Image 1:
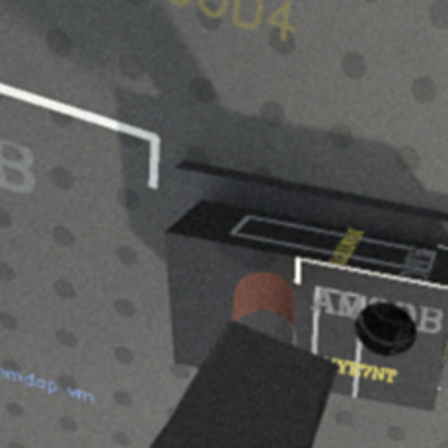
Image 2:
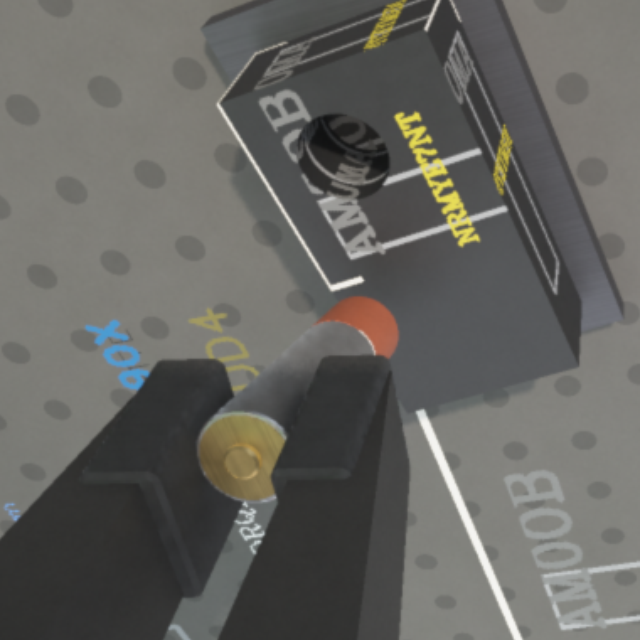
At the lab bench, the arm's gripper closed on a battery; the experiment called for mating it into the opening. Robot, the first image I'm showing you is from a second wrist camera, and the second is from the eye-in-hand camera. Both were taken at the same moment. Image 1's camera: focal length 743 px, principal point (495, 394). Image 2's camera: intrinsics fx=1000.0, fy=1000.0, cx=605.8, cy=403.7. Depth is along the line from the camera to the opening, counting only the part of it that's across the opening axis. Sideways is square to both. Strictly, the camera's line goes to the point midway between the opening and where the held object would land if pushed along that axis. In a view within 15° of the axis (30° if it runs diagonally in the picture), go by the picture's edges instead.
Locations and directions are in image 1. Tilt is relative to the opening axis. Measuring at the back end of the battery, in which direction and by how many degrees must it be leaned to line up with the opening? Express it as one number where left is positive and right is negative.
+18°
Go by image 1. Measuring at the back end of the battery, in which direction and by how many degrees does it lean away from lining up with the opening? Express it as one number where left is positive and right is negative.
-18°
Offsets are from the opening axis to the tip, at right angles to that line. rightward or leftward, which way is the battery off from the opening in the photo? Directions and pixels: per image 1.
leftward
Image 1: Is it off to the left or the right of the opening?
left
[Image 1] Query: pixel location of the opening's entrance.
(385, 329)
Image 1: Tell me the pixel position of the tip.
(264, 295)
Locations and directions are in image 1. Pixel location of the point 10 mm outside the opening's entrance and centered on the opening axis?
(375, 355)
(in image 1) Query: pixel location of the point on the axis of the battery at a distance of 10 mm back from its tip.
(264, 327)
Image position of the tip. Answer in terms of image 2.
(362, 331)
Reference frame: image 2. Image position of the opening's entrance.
(343, 158)
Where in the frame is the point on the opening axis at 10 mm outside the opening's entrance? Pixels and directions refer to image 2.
(326, 193)
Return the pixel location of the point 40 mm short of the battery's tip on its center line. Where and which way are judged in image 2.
(259, 443)
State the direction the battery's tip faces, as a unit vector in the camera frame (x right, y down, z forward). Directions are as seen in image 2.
[0.04, -0.36, 0.93]
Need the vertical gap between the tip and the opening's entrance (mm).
7.8 mm
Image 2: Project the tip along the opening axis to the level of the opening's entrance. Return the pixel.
(372, 300)
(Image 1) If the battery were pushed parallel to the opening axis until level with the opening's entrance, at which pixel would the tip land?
(277, 277)
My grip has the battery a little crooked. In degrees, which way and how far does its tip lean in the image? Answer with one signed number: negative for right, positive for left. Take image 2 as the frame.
-10°
